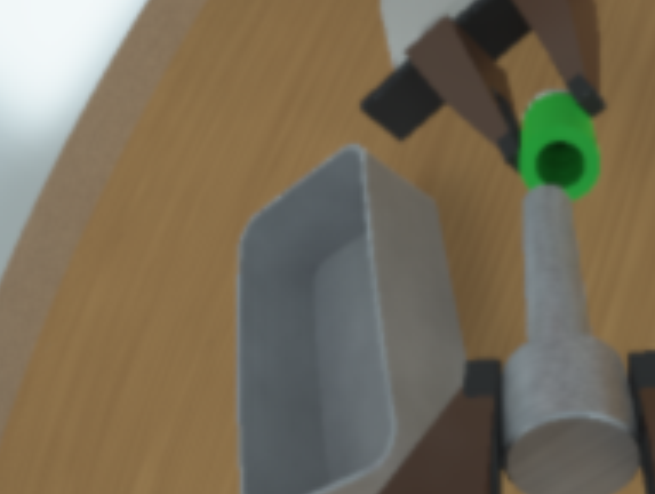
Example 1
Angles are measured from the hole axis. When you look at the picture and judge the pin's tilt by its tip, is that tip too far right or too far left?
The tip is too far left.

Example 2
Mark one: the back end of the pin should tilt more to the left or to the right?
left

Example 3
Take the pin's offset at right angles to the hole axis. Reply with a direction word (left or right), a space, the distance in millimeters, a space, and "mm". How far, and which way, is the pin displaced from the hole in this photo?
left 3 mm

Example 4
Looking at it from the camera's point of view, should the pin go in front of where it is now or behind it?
front

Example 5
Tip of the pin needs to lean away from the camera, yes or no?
Yes

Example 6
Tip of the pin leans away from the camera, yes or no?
No
